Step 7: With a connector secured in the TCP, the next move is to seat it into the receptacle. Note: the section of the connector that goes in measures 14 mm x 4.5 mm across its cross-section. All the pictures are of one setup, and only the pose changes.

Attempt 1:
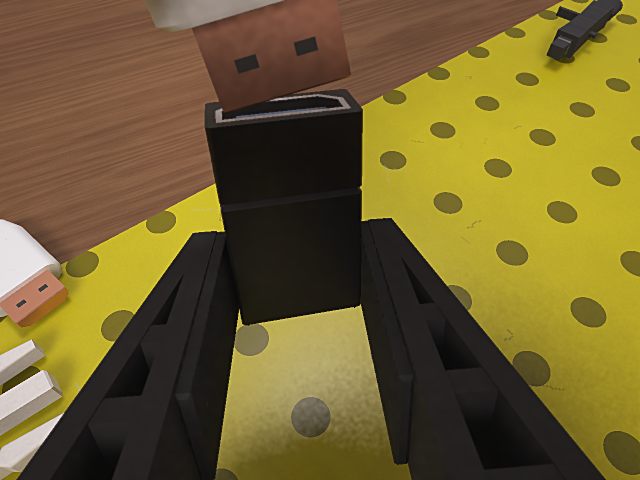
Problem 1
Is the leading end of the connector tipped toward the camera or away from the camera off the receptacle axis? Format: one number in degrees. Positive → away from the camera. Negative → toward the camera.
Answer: +1
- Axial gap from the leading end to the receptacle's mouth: 3.6 mm

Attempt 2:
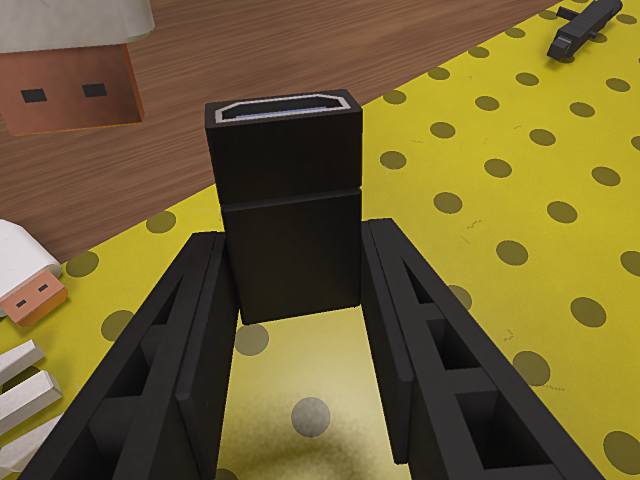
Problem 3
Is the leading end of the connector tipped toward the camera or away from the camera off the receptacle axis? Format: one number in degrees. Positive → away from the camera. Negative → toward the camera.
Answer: +2
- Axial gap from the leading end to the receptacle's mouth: 0.4 mm

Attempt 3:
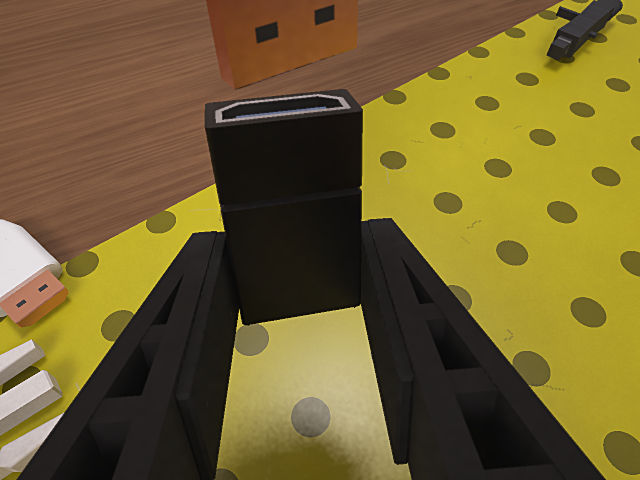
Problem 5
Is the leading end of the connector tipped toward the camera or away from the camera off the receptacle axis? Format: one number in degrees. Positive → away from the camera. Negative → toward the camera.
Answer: +11
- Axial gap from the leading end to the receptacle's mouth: 7.3 mm

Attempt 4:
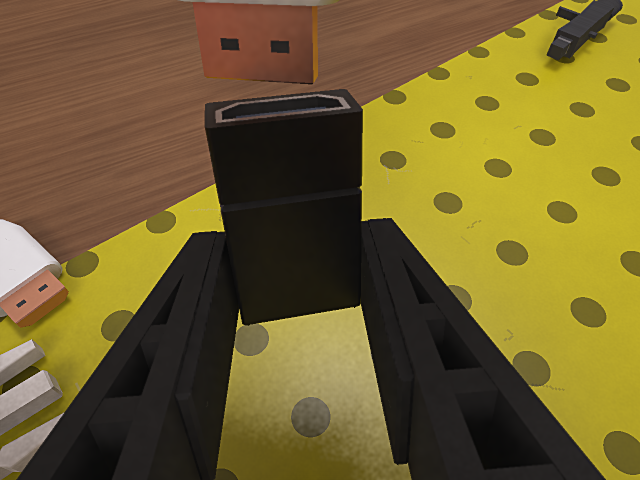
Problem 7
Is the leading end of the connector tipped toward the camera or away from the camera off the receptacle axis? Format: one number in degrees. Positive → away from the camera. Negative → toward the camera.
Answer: +3
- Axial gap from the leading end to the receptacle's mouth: 2.6 mm

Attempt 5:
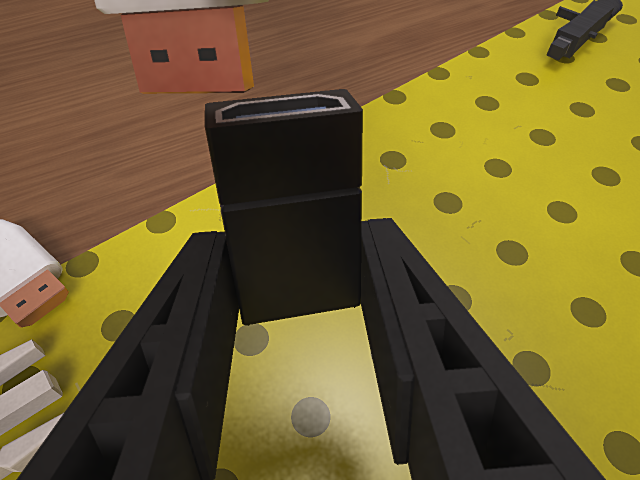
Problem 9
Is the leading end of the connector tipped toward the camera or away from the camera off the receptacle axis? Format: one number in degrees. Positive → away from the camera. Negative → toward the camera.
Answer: -6
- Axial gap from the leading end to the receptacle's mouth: 2.2 mm

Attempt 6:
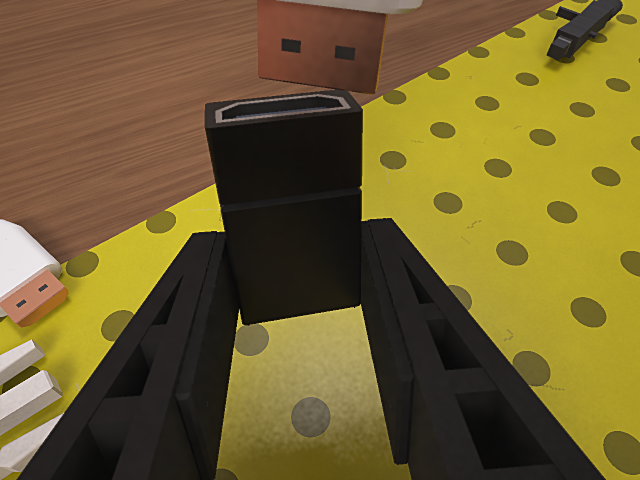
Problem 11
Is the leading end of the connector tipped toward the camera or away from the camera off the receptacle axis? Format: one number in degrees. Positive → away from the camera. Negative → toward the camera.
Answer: +4
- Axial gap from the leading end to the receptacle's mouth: 2.6 mm

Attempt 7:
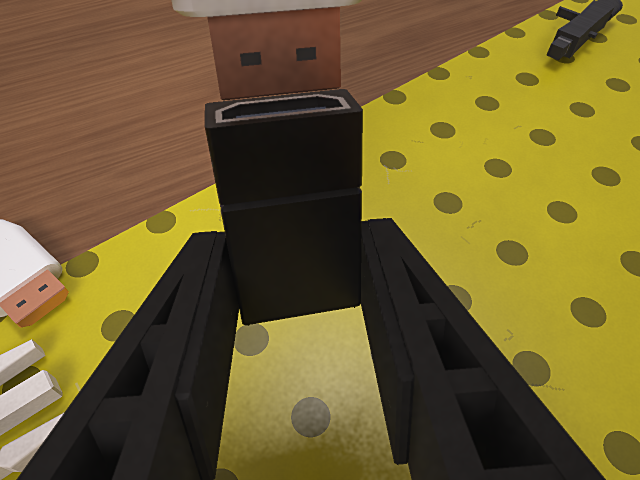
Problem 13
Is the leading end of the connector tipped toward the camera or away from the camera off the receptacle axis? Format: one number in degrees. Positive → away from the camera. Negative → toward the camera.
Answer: 0
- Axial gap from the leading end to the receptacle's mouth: 2.1 mm

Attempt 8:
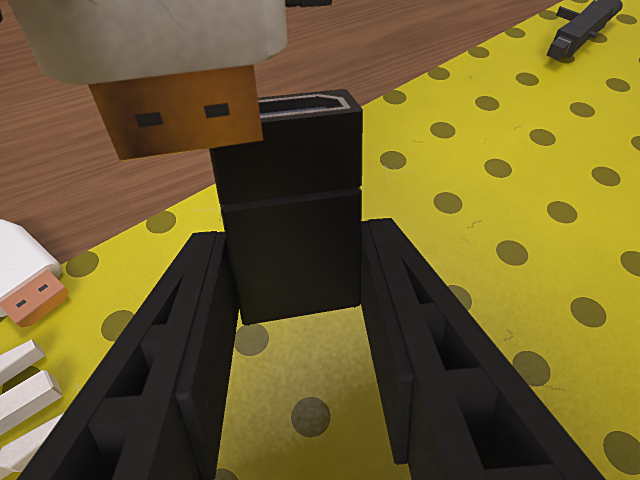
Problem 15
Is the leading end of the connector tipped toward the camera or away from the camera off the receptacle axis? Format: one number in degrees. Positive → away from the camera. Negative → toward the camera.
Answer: +13
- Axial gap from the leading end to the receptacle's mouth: 0.8 mm
